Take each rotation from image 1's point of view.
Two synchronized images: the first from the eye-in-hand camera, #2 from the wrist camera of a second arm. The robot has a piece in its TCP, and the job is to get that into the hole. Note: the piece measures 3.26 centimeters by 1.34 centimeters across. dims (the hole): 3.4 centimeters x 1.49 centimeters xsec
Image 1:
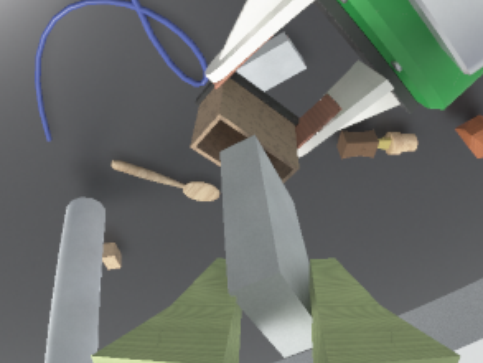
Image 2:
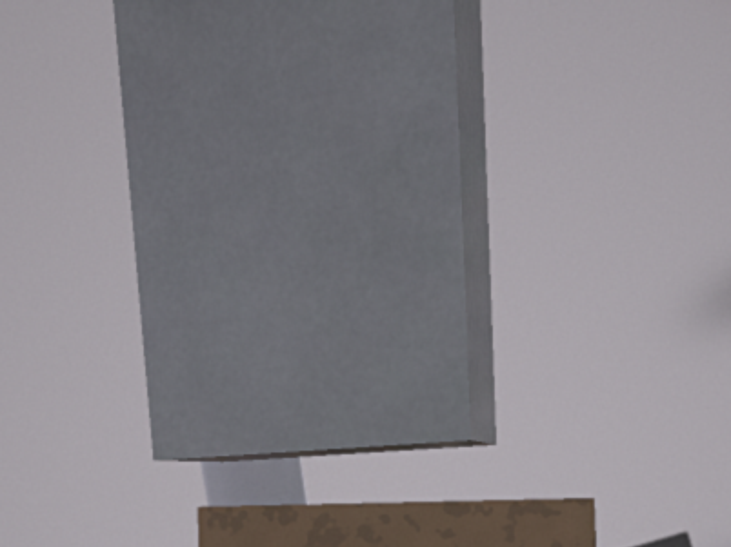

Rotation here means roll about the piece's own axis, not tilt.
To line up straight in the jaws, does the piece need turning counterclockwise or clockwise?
Clockwise
